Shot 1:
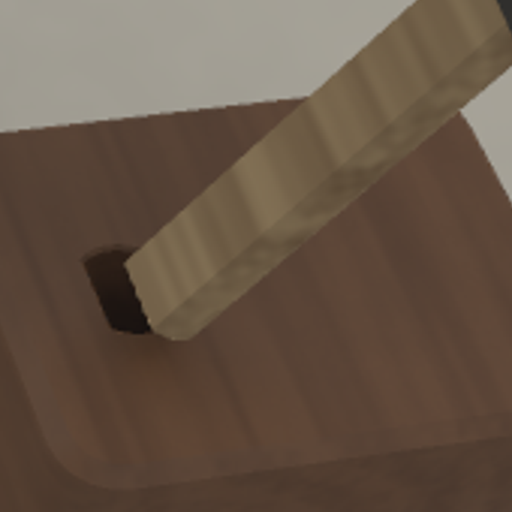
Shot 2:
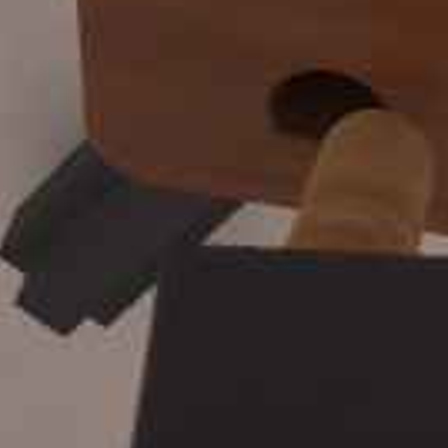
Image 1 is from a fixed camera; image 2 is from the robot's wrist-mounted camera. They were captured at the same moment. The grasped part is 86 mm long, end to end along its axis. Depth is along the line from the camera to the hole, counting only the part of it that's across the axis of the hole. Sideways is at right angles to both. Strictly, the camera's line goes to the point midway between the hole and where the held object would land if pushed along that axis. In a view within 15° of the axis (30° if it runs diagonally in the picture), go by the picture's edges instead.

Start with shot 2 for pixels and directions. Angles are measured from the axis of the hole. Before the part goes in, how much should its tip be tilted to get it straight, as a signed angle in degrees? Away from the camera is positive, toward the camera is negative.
-26°
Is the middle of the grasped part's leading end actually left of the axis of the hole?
No
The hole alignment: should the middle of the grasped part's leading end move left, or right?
Left
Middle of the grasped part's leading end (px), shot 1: [156, 301]
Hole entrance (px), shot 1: [128, 289]
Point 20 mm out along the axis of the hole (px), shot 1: [191, 144]
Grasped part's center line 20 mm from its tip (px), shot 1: [311, 166]
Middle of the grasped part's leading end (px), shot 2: [377, 163]
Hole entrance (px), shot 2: [329, 119]
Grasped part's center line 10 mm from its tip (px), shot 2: [363, 210]
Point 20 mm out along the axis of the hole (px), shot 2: [277, 312]
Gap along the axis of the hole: 3.9 mm
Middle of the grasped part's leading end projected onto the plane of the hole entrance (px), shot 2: [384, 129]
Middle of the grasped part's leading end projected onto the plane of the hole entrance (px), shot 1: [144, 328]
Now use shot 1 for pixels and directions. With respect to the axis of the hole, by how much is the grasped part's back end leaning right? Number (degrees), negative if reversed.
21
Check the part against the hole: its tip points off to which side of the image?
Left
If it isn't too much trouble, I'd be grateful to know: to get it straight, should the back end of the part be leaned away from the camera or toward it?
Toward
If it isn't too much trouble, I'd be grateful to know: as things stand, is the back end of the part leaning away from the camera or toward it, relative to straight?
Away
